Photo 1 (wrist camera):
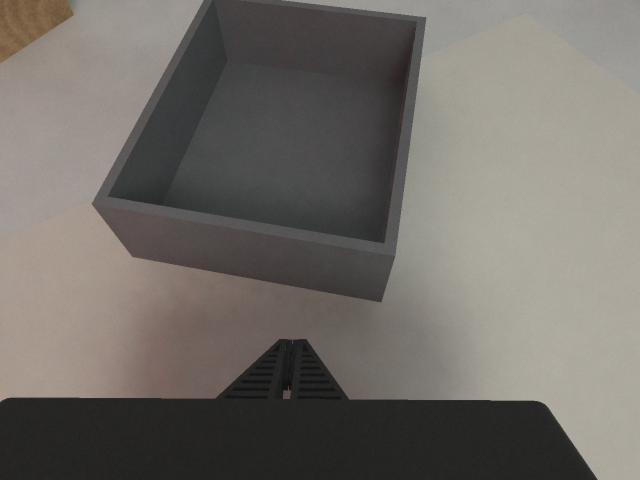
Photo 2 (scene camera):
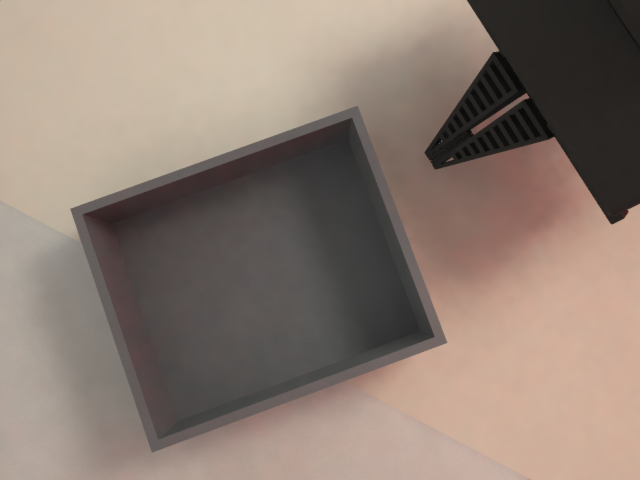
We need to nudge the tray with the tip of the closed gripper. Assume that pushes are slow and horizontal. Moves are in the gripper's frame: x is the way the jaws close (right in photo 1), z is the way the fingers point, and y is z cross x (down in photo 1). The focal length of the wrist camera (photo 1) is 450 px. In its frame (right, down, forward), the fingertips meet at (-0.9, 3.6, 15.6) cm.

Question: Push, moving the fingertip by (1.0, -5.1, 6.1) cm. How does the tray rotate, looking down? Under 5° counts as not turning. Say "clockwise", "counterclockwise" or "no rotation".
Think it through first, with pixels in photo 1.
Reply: The push goes from (293, 343) to (322, 164).
In photo 1, it goes mostly up.
The center of mass is at (287, 140).
The push's line passes right of the center of mass.
Pushing up, right of the center of mass, turns it counterclockwise.
Answer: counterclockwise
